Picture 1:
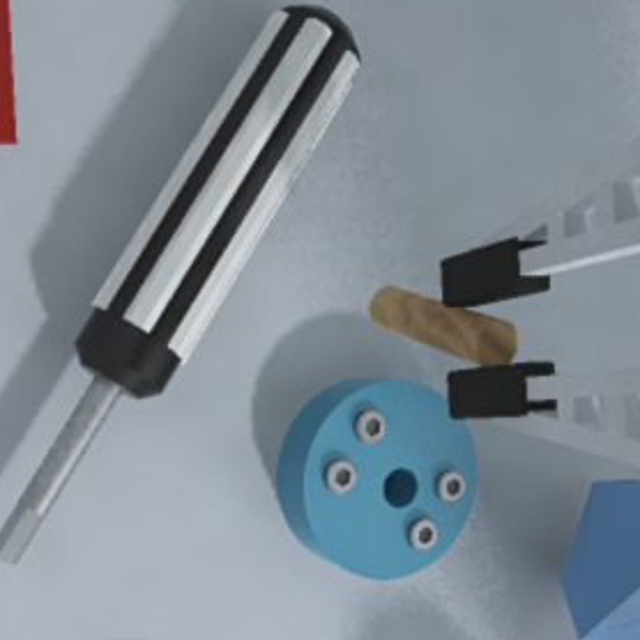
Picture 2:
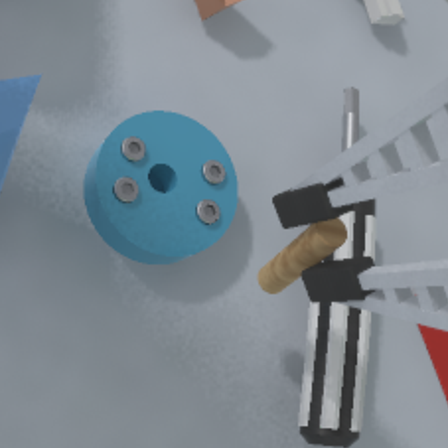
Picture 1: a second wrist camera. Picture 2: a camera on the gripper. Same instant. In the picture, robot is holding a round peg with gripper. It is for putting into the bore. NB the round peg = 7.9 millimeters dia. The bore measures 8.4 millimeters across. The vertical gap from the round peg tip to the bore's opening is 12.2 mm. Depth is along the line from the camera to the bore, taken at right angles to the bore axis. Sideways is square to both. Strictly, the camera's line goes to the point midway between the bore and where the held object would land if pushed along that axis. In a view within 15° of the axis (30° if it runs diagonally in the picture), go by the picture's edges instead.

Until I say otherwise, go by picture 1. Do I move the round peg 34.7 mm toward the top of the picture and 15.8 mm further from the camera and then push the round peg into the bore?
Not yet. That move goes the wrong way. Tilt the round peg's back end 11.4° toward the top of the picture, pivoting on its leading end. Shift the round peg 34.7 mm toward the bottom of the picture and 15.8 mm further from the camera. Then guide it straight in.
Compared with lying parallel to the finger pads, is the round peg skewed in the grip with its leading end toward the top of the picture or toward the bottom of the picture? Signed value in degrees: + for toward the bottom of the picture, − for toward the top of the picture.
-17.7
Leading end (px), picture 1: [388, 307]
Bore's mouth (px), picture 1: [400, 488]
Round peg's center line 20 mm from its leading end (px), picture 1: [449, 328]
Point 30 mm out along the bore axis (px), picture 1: [490, 512]
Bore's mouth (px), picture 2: [162, 178]
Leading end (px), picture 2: [271, 279]
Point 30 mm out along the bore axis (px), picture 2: [209, 141]
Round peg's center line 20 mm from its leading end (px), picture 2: [305, 251]
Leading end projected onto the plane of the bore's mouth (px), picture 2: [249, 286]
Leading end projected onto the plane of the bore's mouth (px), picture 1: [355, 308]
